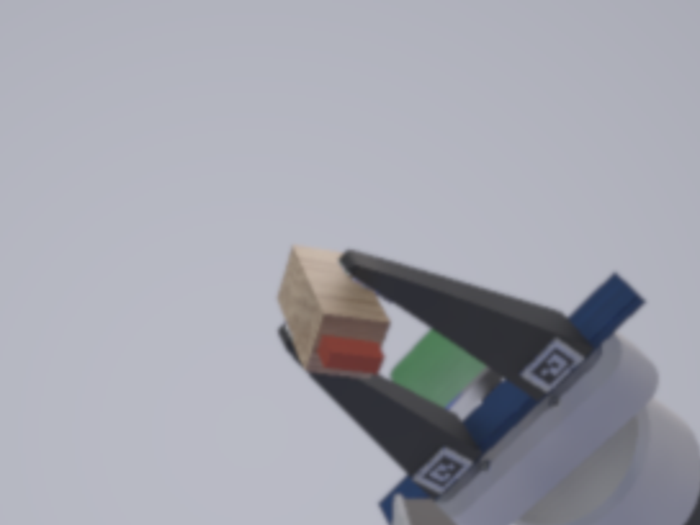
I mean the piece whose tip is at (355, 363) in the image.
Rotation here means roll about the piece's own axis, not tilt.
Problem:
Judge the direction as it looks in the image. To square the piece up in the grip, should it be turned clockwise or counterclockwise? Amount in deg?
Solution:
clockwise, 24.2°

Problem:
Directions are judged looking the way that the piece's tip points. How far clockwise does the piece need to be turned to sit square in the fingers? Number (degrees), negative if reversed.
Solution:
-24.2
